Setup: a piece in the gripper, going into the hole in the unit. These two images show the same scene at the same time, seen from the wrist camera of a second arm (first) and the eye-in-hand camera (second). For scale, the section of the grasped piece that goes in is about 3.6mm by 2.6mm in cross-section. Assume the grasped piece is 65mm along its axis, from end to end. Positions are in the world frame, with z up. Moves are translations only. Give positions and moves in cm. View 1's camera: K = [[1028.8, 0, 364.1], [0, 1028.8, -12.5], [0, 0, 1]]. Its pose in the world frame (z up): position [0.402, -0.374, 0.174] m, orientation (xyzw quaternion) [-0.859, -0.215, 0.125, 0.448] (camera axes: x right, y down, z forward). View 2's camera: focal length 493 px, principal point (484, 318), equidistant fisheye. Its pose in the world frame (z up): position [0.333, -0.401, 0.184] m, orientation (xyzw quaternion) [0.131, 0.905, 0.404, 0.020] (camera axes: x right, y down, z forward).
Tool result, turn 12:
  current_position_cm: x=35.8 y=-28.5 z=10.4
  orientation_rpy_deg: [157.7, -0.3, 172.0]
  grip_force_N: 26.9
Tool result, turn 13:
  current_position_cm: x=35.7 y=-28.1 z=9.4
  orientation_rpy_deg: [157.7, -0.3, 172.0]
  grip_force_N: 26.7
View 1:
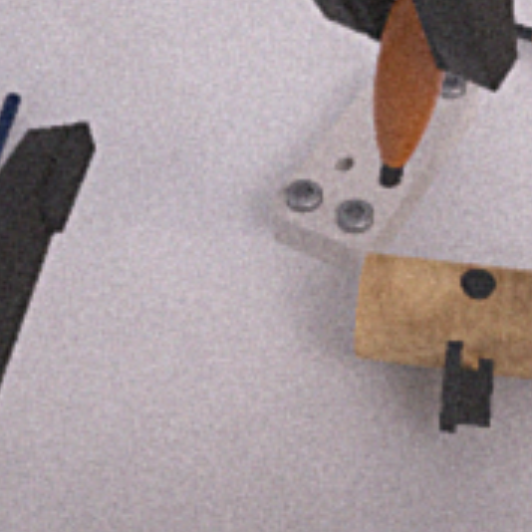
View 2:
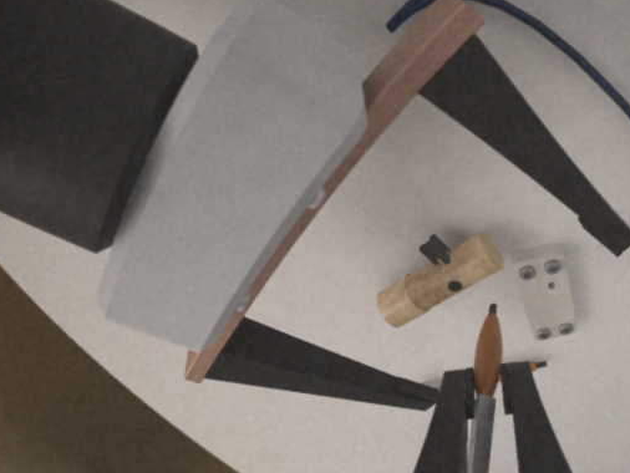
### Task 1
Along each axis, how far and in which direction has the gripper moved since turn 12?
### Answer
x=-0.1 y=0.4 z=-1.0
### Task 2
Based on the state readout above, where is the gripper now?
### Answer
x=35.7 y=-28.1 z=9.4
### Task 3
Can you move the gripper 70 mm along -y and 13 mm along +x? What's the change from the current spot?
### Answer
x=1.3 y=-7.0 z=0.0
